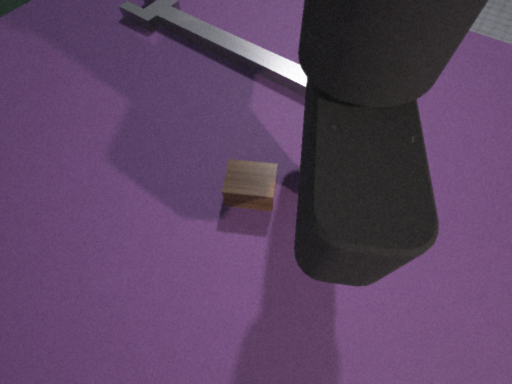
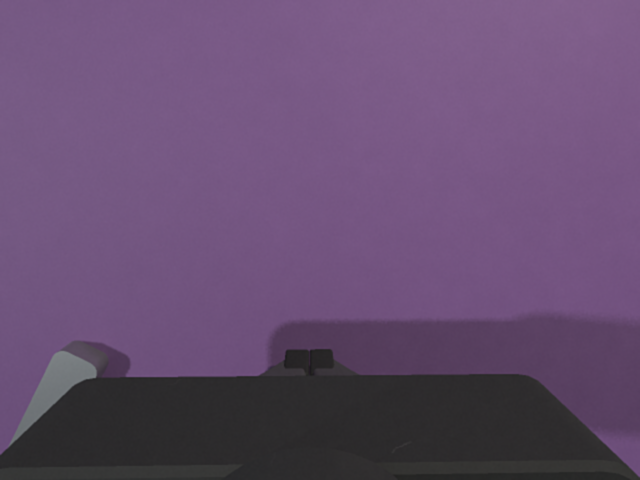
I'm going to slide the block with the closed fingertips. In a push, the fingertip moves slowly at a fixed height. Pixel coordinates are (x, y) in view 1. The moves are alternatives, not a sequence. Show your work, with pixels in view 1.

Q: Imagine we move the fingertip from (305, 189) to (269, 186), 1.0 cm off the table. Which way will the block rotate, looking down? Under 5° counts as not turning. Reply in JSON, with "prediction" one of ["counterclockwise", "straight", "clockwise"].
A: Center of mass: (250, 185)
The line of the push goes through the center of mass.
That leaves almost no lever to turn it.
Answer: {"prediction": "straight"}

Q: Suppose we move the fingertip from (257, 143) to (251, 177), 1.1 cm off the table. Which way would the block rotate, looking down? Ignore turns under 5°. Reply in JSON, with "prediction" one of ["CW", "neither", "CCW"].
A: Center of mass: (250, 185)
The line of the push goes through the center of mass.
That leaves almost no lever to turn it.
Answer: {"prediction": "neither"}

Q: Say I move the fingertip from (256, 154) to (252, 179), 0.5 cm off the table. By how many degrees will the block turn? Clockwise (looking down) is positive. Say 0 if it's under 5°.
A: Center of mass: (250, 185)
The line of the push goes through the center of mass.
That leaves almost no lever to turn it.
Answer: 0

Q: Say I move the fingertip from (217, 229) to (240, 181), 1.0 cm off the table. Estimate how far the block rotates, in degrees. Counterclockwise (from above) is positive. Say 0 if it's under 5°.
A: Center of mass: (250, 185)
Looking along the push, its line passes 0.7 cm left of the center of mass.
Pushing on the left turns it clockwise.
Answer: -57

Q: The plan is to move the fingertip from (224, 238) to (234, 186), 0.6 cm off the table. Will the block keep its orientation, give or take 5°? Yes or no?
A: Center of mass: (250, 185)
Looking along the push, its line passes 1.1 cm left of the center of mass.
Pushing on the left turns it clockwise.
Answer: No
